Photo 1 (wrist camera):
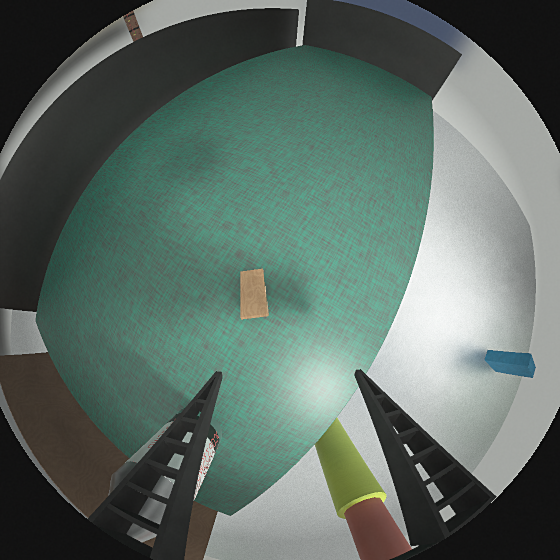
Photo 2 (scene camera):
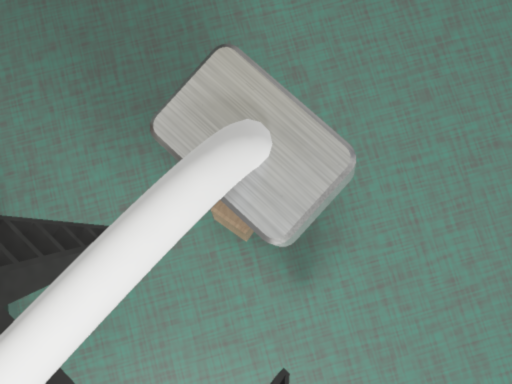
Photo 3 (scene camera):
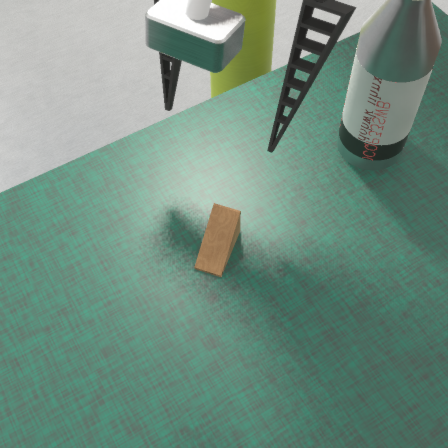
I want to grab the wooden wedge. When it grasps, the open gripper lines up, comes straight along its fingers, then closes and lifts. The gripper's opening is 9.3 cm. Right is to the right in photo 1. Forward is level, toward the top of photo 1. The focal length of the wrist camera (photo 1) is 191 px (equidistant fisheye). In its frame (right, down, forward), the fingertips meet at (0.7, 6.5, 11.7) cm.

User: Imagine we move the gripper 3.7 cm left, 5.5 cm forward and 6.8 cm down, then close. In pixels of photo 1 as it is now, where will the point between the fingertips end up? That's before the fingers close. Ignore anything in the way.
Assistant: (249, 300)

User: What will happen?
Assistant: It's held firmly, and lifts cleanly.
